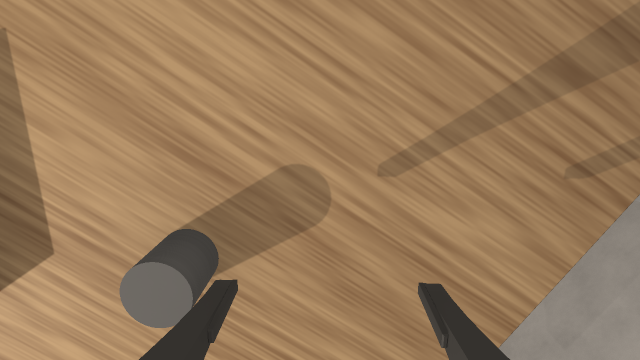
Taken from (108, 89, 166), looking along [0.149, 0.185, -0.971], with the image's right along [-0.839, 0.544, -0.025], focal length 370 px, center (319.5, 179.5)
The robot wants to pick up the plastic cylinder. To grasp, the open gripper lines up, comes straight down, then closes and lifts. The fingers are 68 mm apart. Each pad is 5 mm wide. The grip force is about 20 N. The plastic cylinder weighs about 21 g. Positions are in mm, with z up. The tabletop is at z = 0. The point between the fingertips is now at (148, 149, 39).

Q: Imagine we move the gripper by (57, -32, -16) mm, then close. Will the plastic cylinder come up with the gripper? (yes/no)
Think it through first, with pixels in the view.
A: Open fingertips: (96, 273) and (254, 275)
Their height above the table: 24 mm
Way in: clear.
The fingers overlap it by 12 mm from their tips.
Width at the pads: 28 mm
Once gripped, the pads press on it about 5° from head-on.
Weight: about 21 g
Center of mass: (174, 274), 3 mm horizontally from the middle of where it's gripped
The pads can hold that.
Answer: yes
